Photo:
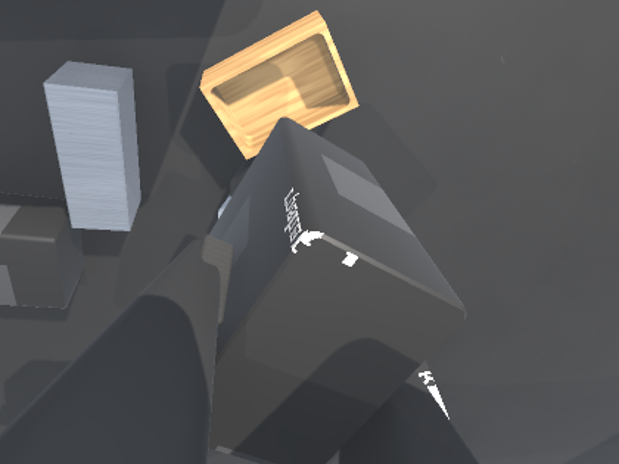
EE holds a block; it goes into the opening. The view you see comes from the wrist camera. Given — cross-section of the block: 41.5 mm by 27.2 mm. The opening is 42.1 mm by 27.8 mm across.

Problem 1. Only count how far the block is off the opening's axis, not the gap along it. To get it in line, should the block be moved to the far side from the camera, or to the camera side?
To the camera side, 12.5 mm.
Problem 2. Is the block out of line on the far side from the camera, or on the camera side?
On the far side from the camera, 12.5 mm.
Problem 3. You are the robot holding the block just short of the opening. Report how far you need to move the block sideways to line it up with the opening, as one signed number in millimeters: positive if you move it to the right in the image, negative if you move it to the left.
+4.5 mm
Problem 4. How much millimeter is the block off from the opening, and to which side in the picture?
4.5 mm to the left
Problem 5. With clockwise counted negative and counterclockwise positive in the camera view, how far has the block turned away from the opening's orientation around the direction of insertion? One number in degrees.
+32°
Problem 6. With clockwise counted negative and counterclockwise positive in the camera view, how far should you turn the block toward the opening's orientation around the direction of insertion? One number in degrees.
-32°
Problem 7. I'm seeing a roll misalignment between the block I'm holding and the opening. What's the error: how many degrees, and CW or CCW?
32° CCW
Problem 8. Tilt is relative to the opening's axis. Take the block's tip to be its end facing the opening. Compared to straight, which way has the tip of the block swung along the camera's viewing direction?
Away from the camera
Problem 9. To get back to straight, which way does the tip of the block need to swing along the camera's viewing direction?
Toward the camera
